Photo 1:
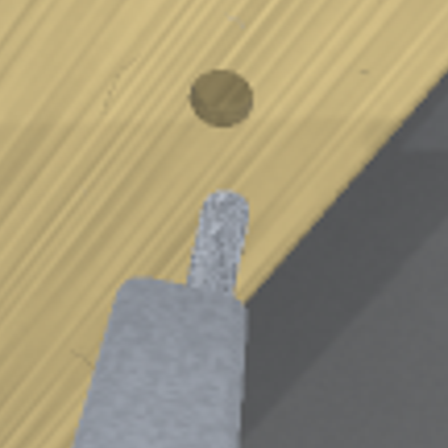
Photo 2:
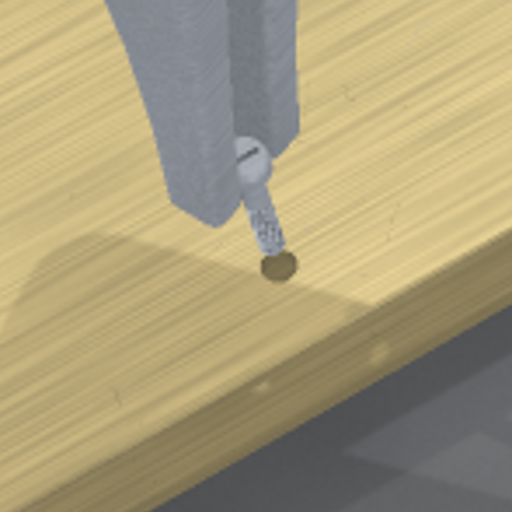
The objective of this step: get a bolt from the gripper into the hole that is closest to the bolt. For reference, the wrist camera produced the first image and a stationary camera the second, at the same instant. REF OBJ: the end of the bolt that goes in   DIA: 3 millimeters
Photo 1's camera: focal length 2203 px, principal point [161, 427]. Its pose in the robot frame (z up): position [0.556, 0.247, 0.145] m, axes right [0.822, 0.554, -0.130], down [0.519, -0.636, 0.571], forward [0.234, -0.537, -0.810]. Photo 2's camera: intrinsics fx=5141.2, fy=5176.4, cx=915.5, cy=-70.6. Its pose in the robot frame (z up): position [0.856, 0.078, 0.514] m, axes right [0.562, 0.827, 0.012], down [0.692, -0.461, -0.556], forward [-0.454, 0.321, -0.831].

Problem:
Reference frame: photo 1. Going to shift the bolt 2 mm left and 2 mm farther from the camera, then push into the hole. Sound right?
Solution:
No. That move goes the wrong way. Swing the bolt's back end 5.9 deg closer to the camera, pivoting on its leading end. Move the bolt 2 mm left and 2 mm closer to the camera. Then guide it straight in.
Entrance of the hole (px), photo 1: [221, 98]
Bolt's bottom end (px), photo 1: [226, 208]
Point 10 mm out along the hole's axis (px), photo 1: [204, 171]
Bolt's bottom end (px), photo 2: [272, 244]
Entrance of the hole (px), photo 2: [279, 266]
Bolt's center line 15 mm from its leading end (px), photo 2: [251, 184]
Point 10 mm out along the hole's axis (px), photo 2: [270, 220]
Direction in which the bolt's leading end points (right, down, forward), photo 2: [0.04, 0.48, 0.88]
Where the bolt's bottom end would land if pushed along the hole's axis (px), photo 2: [280, 289]
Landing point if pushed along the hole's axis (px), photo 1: [242, 135]
